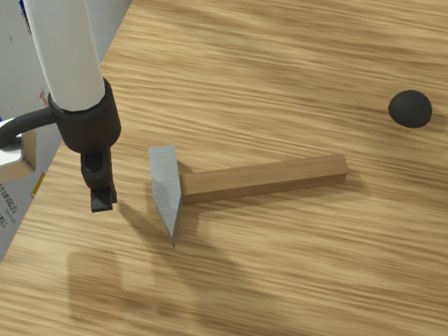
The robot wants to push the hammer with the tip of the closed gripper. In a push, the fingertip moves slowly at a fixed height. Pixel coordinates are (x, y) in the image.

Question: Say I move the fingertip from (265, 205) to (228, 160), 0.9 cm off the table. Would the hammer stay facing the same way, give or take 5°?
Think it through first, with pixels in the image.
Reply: In the image, it goes mostly up.
The center of mass is at (176, 186).
The push's line passes right of the center of mass.
Pushing up, right of the center of mass, turns it counterclockwise.
Answer: No.
